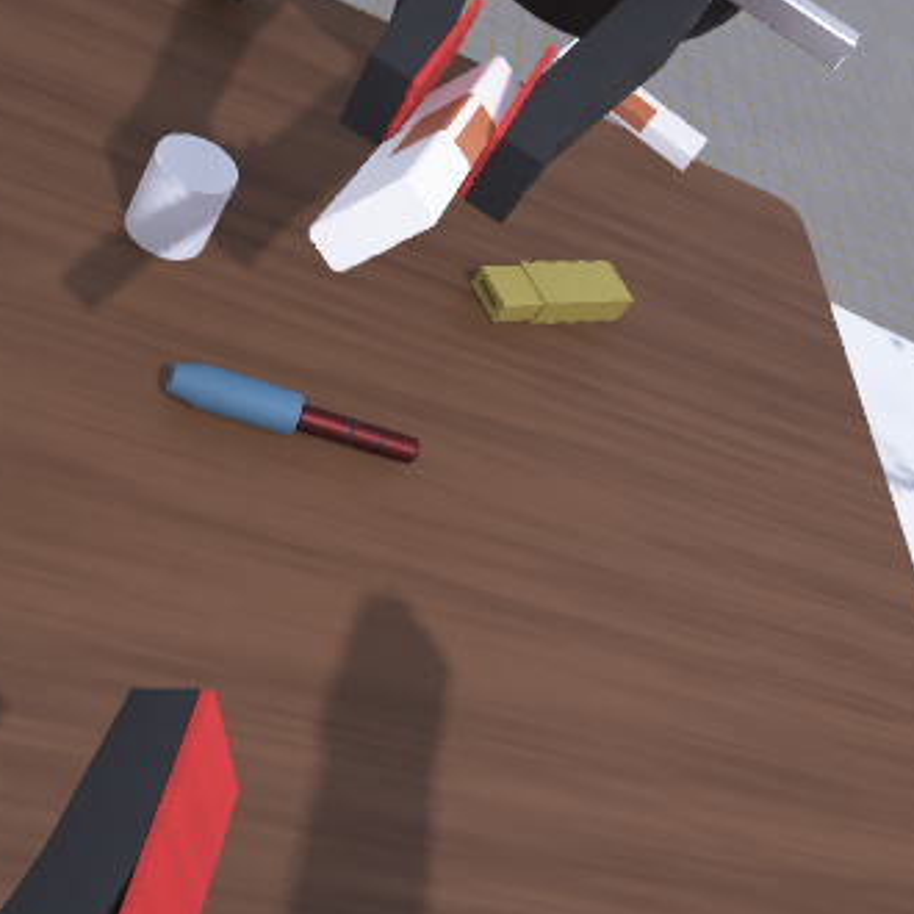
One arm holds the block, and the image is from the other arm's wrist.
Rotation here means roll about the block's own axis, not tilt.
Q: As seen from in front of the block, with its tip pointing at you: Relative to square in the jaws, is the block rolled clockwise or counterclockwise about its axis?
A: clockwise
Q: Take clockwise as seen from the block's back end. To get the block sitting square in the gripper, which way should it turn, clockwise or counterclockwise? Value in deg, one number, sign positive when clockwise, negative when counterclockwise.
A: 28.1
